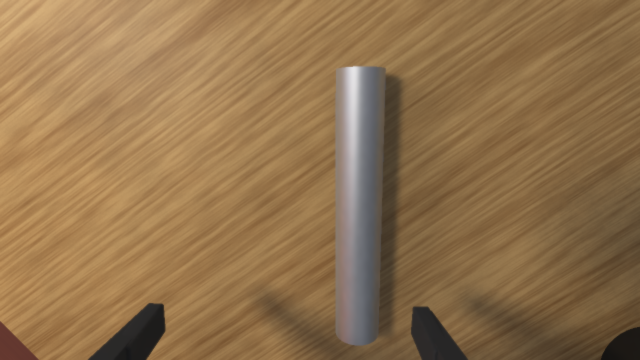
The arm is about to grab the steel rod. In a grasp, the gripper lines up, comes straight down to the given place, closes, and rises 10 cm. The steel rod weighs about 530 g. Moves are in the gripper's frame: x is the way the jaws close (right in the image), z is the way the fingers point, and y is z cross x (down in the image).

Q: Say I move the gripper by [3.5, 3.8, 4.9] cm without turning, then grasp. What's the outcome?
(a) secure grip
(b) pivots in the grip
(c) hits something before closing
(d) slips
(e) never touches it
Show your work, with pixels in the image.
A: Open fingertips: [265, 329] and [444, 331]
Their height above the table: 1.2 cm
Way in: clear.
The fingers overlap it by 1.3 cm from their tips.
Width at the pads: 2.4 cm
Once gripped, the pads press on it head-on.
Weight: about 530 g
Center of mass: [358, 210], 7.1 cm horizontally from the middle of where it's gripped
That's more twist than the pads can resist.
Answer: b

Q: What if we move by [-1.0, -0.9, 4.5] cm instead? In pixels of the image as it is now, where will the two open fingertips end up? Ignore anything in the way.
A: [178, 254] and [371, 256]

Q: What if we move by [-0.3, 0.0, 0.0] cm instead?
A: [158, 317] and [404, 320]

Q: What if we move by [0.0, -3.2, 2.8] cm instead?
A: [184, 223] and [401, 226]

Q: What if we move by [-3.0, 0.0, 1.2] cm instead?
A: [107, 301] and [337, 304]
